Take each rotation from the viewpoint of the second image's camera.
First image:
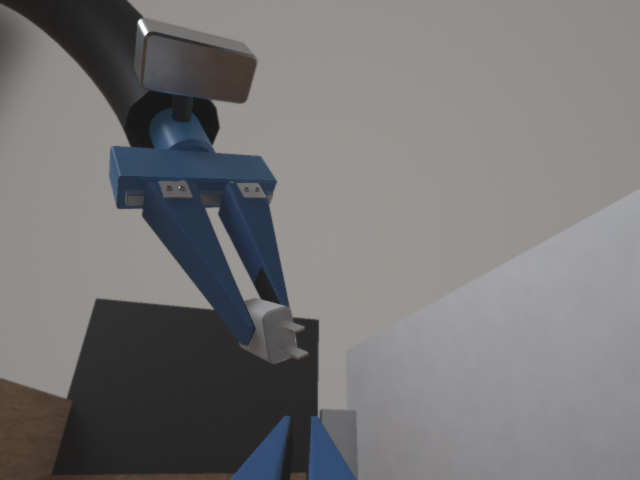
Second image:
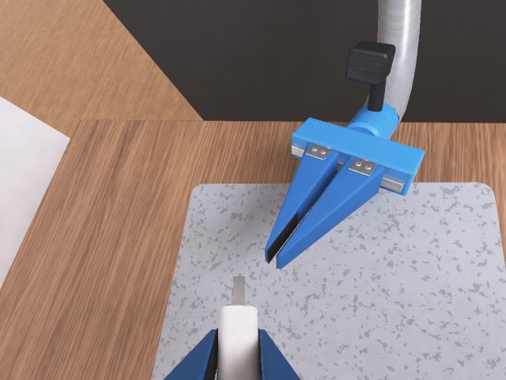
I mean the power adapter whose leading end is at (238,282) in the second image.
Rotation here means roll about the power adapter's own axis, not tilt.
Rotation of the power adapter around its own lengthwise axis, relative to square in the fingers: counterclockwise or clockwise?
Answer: clockwise

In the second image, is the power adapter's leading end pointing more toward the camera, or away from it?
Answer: away
